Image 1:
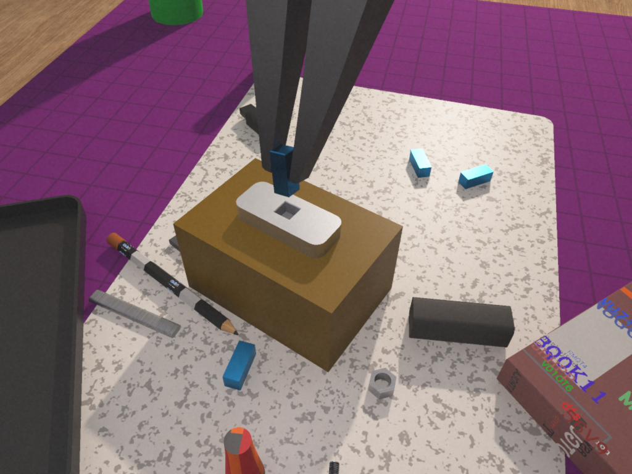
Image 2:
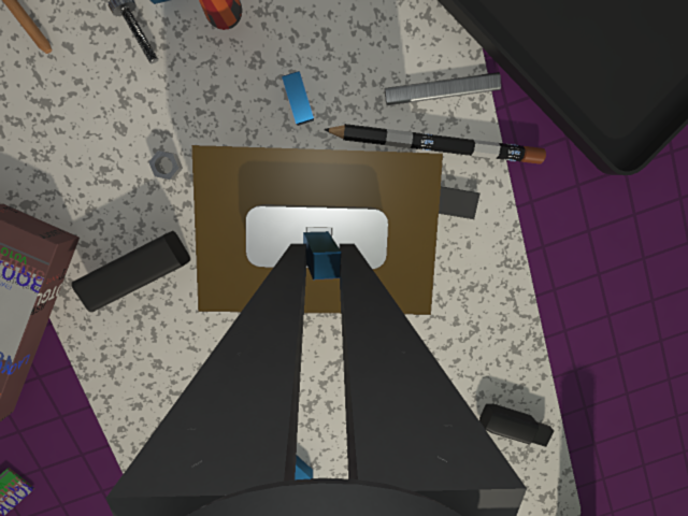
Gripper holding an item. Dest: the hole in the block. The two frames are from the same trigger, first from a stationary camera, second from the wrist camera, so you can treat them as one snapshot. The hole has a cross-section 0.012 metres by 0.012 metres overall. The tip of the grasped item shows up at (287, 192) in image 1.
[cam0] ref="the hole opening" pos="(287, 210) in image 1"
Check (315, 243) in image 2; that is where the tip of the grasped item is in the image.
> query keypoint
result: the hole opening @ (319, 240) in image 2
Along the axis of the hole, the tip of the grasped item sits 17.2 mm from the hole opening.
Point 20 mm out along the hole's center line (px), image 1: (286, 186)
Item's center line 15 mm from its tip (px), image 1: (285, 170)
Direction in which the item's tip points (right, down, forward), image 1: [0.06, 0.83, 0.56]
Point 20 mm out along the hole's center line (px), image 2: (318, 247)
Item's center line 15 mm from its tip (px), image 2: (321, 254)
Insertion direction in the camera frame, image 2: [-0.04, -0.21, 0.98]
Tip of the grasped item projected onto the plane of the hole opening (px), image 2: (316, 237)
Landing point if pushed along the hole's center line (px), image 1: (287, 212)

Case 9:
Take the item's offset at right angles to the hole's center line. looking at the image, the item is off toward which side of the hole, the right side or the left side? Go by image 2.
the left side

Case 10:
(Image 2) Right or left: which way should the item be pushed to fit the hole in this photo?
It should be pushed to the right.

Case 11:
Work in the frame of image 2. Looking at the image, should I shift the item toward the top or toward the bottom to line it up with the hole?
Shift it toward the bottom of the image.

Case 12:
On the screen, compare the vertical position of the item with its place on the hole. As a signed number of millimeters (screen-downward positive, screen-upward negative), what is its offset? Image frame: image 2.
-1.5 mm

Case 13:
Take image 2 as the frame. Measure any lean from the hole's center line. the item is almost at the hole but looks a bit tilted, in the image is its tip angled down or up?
its tip is angled up.

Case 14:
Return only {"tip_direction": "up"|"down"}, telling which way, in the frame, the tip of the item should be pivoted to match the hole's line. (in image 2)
{"tip_direction": "down"}

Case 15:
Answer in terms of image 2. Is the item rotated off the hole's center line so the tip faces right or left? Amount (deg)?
Left, 10°

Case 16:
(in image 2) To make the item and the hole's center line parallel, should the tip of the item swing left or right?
Right
